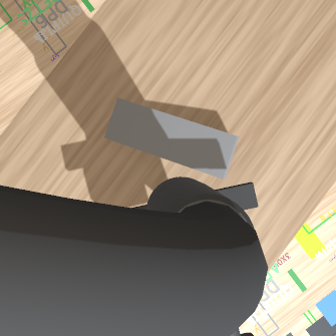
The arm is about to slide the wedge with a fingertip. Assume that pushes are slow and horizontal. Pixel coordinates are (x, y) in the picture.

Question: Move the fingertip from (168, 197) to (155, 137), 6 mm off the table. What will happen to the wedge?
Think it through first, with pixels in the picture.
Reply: In the picture, it goes mostly up.
The center of mass is at (184, 142).
The push's line passes left of the center of mass.
Pushing up, left of the center of mass, turns it clockwise.
Answer: It slides, and turns clockwise by about 25° (seen from above).
